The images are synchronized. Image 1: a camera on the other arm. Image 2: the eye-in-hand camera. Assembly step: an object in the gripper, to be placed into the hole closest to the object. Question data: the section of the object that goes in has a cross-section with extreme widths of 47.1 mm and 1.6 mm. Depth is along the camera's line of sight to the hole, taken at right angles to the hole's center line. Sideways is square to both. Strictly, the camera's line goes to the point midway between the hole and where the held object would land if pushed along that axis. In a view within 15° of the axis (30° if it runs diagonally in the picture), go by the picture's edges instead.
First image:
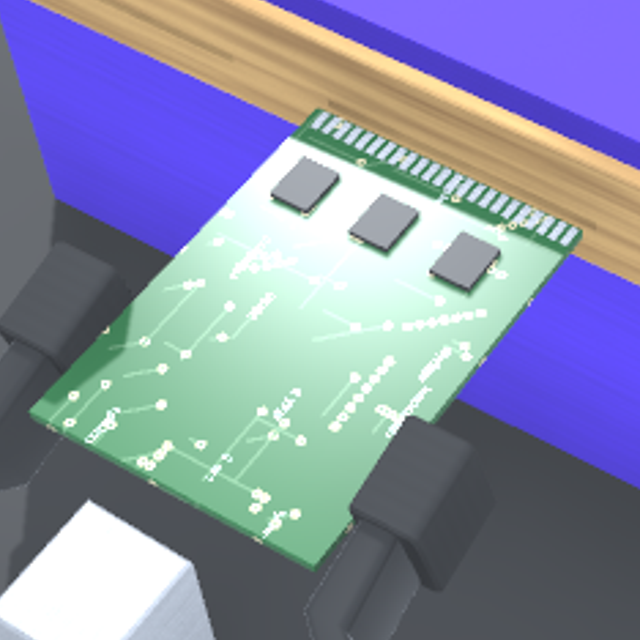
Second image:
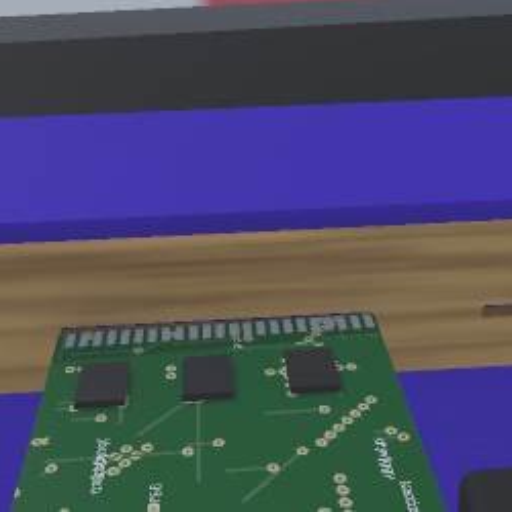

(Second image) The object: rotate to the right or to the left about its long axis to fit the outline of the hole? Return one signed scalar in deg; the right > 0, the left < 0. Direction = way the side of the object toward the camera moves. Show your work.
Across its leading end, its midline runs from (62, 338) to (370, 317)
Matched to the hole, that would run from (62, 334) to (370, 321)
So it's rolled about 1° to the left
Answer: 1
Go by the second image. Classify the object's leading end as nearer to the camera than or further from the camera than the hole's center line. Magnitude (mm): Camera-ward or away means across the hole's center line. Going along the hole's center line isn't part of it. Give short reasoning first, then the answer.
The second image: leading end at (217, 327), hole at (216, 325)
The first image: leading end at (448, 170), hole at (459, 163)
Let g be the gap along the axis, d the offset away from the second image's camera, and s the offset to the right in the second image
s ≈ 0.0 mm
In the second image it looks 0.3 mm out along the axis: 0.54 g + 0.84 d = 0.3
In the first image it looks 1.8 mm out along the axis: 0.86 g + 0.46 d - 0.24 s = 1.8
Solving: g = 2.9 mm, d = -1.5 mm
Answer: Nearer, 1.5 mm
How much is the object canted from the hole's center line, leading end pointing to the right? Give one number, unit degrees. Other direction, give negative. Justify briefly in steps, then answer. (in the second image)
Leading end at (217, 327)
30 mm back along its center line: (223, 467)
If it were straight, that would be at (227, 477)
The difference has a component of 4.0 px to the left
At about 8.56 px/mm, that's 4.0 / 8.56 = 0.5 mm
Its back end leans asin(0.5 / 30) = 1° that way, so its leading end points to the right
Answer: 1
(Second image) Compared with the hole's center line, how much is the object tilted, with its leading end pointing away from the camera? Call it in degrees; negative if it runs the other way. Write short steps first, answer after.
If it were straight, the object would be seen about 33° from end-on
It's seen about 30° from end-on
Its back end leans 33 - 30 = 3° nearer to the camera, so its leading end points further from the camera
Answer: 3
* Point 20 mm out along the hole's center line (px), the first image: (385, 256)
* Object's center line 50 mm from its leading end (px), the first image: (243, 404)
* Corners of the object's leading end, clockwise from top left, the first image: (320, 107), (581, 228), (581, 235), (321, 114)
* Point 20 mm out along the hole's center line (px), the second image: (223, 413)
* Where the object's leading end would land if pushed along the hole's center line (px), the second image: (216, 316)
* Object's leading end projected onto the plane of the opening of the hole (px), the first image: (458, 157)
